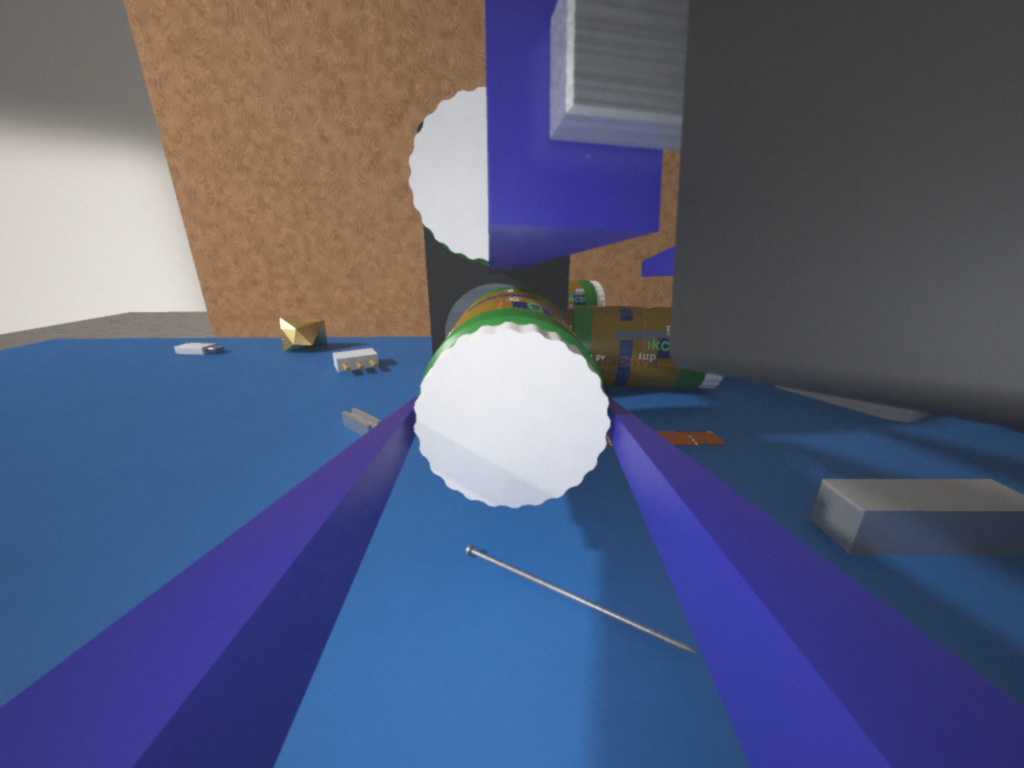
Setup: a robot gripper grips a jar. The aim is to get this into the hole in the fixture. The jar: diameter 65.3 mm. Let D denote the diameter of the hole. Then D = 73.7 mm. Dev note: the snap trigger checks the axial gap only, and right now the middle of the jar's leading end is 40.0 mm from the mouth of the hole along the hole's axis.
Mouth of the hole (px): (497, 337)
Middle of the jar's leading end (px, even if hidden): (512, 342)
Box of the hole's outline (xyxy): [444, 284, 549, 386]
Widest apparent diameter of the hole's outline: 105 px
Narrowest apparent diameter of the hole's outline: 102 px
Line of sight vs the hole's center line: 12.9°
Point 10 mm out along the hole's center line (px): (496, 340)
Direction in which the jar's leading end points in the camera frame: [0.00, -0.34, 0.94]
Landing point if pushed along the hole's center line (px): (512, 329)
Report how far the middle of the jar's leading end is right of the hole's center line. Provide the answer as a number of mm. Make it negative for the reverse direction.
10
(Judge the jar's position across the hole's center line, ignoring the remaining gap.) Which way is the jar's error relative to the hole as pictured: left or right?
Right
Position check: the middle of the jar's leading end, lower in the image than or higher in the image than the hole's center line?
Higher
